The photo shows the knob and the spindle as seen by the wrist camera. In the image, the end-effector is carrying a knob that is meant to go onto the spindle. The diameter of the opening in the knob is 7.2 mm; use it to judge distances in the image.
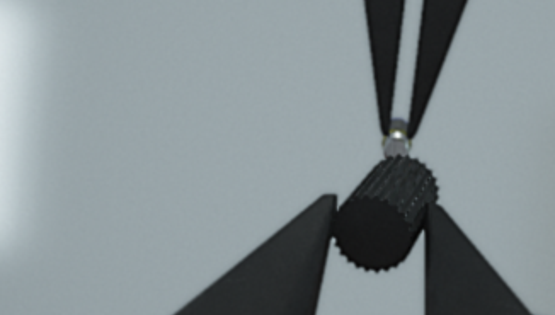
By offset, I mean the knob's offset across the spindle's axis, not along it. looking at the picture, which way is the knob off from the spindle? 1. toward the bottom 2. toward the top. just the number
1

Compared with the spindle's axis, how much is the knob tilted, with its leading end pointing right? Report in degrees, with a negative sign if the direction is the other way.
14

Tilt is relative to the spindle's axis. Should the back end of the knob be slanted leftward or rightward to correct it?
It should be slanted rightward.

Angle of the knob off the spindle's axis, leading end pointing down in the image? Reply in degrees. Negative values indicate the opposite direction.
-13
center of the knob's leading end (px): (403, 189)
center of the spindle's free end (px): (396, 151)
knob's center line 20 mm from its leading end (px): (375, 228)
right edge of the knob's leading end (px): (437, 192)
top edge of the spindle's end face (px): (396, 140)
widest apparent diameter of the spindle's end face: 21 px
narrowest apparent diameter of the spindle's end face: 21 px
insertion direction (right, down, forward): [0.04, -0.04, 1.00]
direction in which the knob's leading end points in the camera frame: [0.28, -0.26, 0.92]

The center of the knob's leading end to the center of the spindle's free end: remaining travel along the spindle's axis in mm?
Unclear from nearly end-on: probably 43 to 64 mm. A look from the side would settle it.
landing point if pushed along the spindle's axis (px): (402, 165)
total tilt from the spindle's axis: 19°
